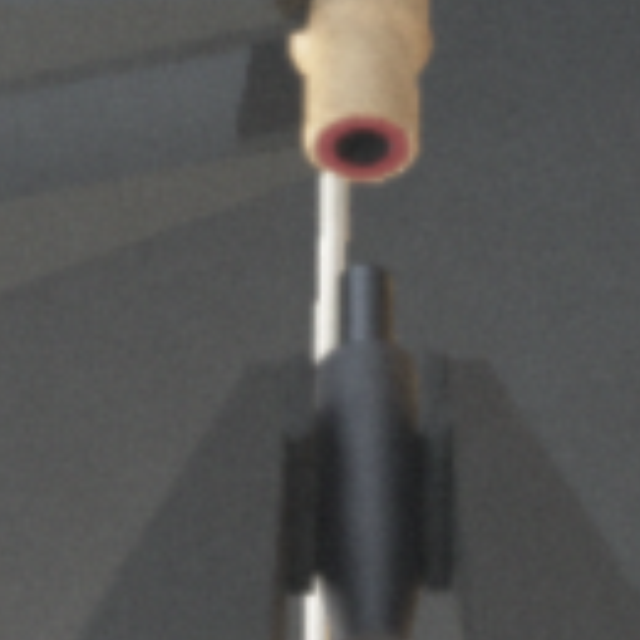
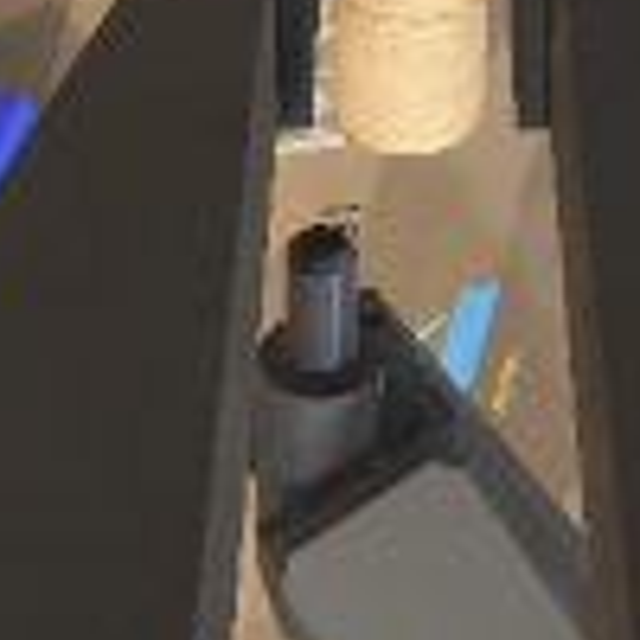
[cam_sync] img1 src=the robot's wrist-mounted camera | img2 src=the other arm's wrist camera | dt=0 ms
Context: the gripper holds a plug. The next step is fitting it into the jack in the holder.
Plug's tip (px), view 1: x=364, y=275
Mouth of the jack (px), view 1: x=362, y=147
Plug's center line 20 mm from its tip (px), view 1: x=368, y=451
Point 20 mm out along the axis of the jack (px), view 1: x=364, y=312
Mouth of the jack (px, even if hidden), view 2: x=405, y=108
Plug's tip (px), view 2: x=321, y=242
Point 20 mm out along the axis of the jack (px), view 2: x=396, y=316
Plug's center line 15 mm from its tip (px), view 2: x=318, y=393
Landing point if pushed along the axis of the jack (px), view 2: x=324, y=124
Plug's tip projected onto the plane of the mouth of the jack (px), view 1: x=363, y=188

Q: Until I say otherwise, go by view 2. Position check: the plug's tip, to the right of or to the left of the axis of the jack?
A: Left

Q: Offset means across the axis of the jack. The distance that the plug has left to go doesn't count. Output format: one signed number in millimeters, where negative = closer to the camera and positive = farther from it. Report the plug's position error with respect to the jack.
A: -2.2
